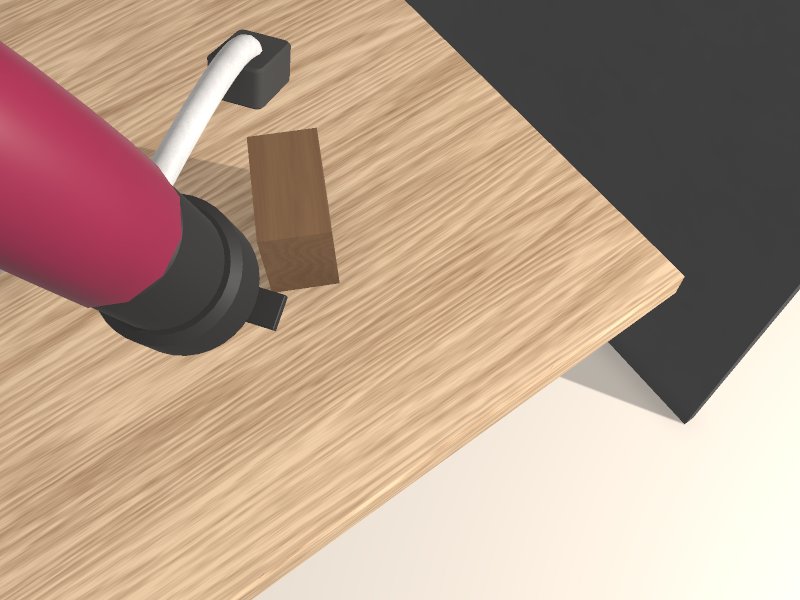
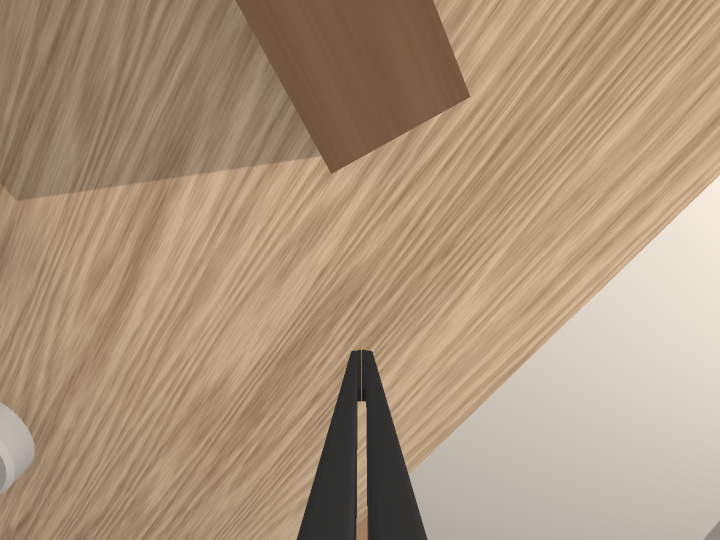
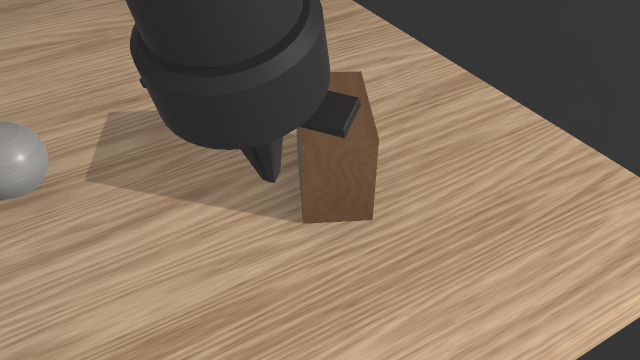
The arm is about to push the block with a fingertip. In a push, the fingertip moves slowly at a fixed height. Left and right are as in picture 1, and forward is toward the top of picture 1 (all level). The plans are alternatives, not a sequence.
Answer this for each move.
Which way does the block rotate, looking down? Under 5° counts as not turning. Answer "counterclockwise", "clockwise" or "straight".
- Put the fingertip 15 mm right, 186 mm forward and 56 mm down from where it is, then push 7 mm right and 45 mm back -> straight
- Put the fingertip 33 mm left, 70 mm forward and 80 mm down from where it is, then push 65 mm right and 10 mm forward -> counterclockwise
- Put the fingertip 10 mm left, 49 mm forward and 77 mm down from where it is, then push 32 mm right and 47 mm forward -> counterclockwise
